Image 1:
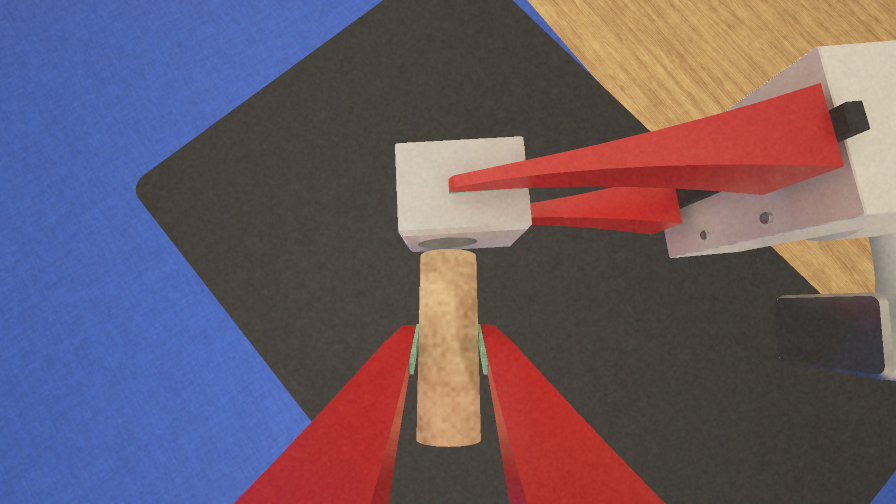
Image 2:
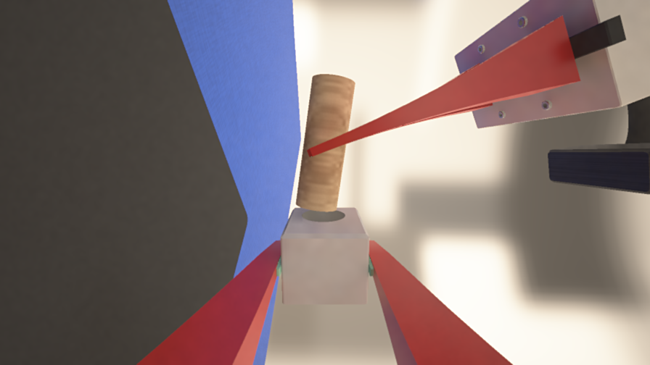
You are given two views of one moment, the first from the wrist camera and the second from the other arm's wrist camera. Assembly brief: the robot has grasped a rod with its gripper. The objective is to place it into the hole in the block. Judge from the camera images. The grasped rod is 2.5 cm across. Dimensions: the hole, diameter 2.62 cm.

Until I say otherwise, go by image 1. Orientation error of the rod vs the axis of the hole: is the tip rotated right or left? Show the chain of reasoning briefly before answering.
Tip at x=448, y=257
50 mm back along its center line: x=448, y=375
If it were straight, that would be at x=455, y=373
The difference has a component of 6.8 px left
At about 2.4 px/mm, that's 6.8 / 2.4 = 2.8 mm
Its rear end leans asin(2.8 / 50) = 3° that way, so its tip points right
=> right
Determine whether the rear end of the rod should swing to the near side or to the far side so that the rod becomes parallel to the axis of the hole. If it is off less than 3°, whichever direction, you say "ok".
far side
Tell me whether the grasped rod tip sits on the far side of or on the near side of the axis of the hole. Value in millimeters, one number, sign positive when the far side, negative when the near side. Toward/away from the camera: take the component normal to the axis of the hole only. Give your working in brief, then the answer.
Image 1: tip at x=448, y=257, hole at x=447, y=243
Image 2: tip at x=316, y=206, hole at x=323, y=215
Let g be the gap along the axis, d the offset away from image 1's camera, and s the offset to the right in image 1
s ≈ -0.2 mm
In image 1 it looks 6.2 mm out along the axis: 0.98 g + 0.17 d = 6.2
In image 2 it looks -4.4 mm across the axis (right is positive): -1.0 d + 0.01 s = -4.4
Solving: g = 5.6 mm, d = 4.4 mm
=> 4.4
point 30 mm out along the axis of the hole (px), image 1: x=452, y=312
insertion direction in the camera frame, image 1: [-0.06, -0.99, 0.16]
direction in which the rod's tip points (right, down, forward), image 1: [0.00, -0.96, 0.30]
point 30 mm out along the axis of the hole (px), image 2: x=323, y=165
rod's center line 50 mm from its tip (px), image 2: x=327, y=122
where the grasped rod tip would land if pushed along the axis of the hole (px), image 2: x=316, y=214
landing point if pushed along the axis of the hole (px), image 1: x=447, y=244
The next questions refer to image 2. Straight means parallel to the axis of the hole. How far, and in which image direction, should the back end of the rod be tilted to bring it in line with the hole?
8° to the left
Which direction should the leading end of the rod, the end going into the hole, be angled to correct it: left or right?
right
